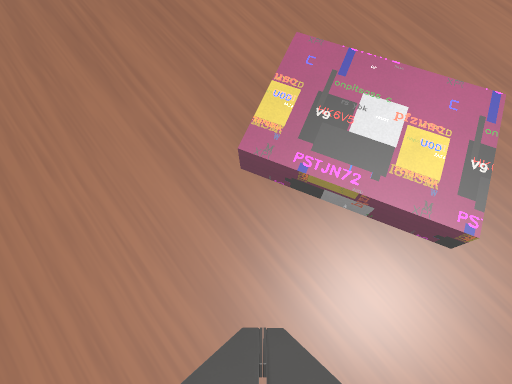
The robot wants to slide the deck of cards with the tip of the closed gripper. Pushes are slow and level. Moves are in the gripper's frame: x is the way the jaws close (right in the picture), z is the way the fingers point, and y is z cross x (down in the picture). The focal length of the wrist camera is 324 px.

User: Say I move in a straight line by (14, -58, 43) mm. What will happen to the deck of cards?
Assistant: It slides, and turns clockwise by about 20° (seen from above).

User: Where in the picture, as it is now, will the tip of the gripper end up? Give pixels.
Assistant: (299, 134)

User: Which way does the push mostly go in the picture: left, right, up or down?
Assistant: up
